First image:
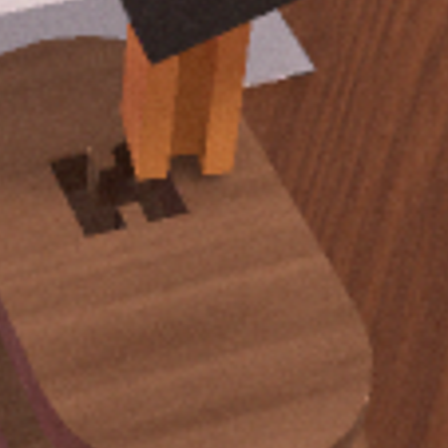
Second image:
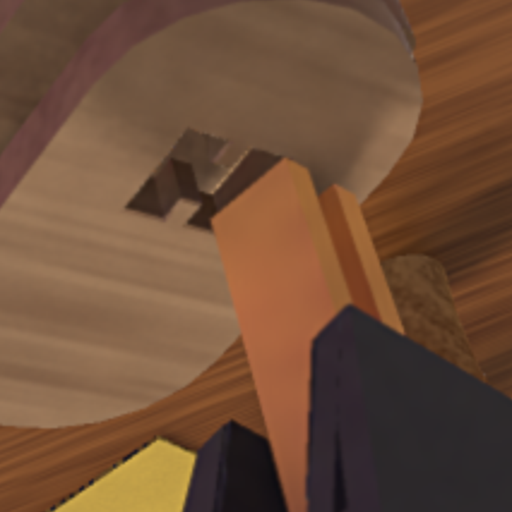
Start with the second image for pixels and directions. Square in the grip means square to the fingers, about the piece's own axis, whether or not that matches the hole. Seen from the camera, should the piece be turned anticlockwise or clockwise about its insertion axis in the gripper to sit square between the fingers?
Anticlockwise
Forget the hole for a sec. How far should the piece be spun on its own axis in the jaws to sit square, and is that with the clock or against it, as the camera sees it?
9 degrees against the clock
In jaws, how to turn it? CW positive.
-9°
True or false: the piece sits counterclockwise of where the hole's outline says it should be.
False.
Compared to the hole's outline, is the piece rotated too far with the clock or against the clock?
with
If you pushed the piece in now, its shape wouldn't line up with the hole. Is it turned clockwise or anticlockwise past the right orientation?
It's turned clockwise past it.
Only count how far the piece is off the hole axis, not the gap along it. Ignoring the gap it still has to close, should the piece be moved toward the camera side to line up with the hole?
Yes
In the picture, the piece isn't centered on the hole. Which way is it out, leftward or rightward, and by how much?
Rightward, 5.9 mm
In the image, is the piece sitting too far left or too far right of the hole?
Right
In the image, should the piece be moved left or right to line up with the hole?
Left
